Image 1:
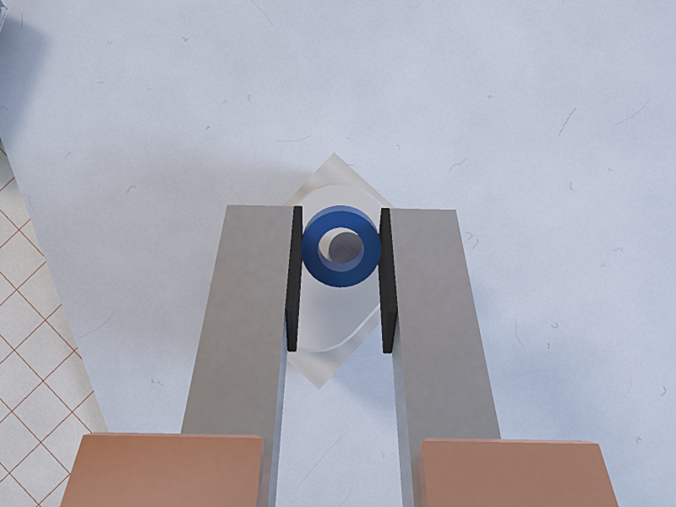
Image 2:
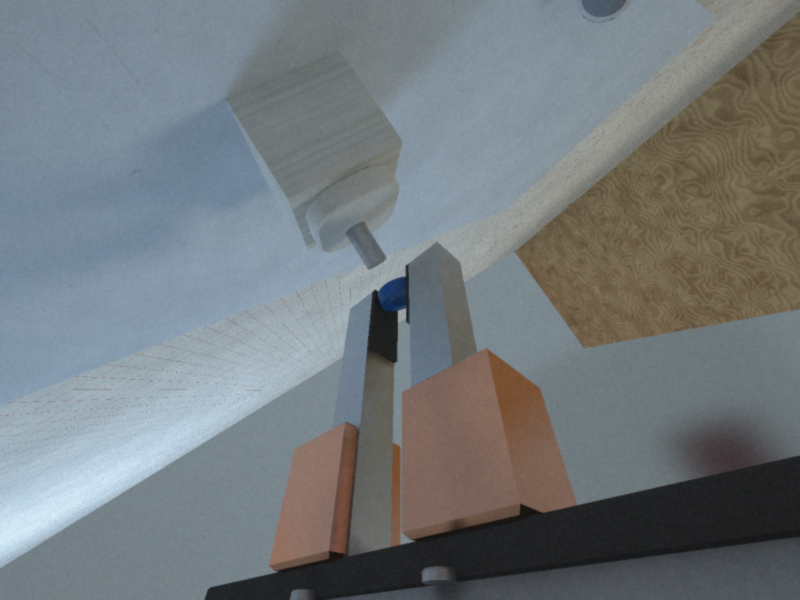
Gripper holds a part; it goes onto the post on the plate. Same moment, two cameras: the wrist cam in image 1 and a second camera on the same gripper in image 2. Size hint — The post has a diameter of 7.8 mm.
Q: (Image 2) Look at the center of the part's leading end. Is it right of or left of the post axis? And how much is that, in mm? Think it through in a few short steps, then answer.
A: Leading end at x=398, y=287, post at x=377, y=263
Gap along the axis ≈ 11.2 mm
Pushed straight on, it lands at x=381, y=260
Its miss has a component of 4.9 px right
Scale that way ≈ 2.88 px/mm
Offset = 4.9 / 2.88 = 1.7 mm
Answer: 1.7 mm right

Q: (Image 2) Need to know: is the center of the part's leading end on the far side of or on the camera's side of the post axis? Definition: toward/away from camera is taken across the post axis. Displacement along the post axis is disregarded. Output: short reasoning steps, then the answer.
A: Leading end at x=398, y=287, post at x=377, y=263
Gap along the axis ≈ 11.2 mm
Pushed straight on, it lands at x=381, y=260
Its miss has a component of 0.4 px towards the camera
Scale that way ≈ 0.55 px/mm
Offset = 0.4 / 0.55 = 0.7 mm
Answer: camera's side

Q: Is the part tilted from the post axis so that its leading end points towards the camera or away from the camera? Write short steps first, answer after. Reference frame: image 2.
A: If it were straight, the part would be seen about 84° from end-on
It's seen about 64° from end-on
Its tail end leans 84 - 64 = 20° towards the camera, so its leading end points away from the camera
Answer: away

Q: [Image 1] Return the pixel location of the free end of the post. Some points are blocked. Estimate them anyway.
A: x=347, y=250

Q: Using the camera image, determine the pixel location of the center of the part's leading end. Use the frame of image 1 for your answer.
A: x=340, y=242

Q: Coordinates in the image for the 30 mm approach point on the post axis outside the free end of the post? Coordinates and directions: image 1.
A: x=356, y=228

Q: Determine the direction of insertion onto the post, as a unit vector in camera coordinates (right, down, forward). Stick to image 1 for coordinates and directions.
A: [-0.04, 0.11, 0.99]

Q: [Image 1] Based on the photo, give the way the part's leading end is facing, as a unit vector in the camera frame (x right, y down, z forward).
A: [-0.01, -0.29, 0.96]

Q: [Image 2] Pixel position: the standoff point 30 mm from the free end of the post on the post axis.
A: x=423, y=337

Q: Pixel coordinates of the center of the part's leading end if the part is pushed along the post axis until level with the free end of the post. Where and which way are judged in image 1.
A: x=338, y=249

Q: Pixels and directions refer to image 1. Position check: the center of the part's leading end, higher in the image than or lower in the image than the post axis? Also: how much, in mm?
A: 0.2 mm higher
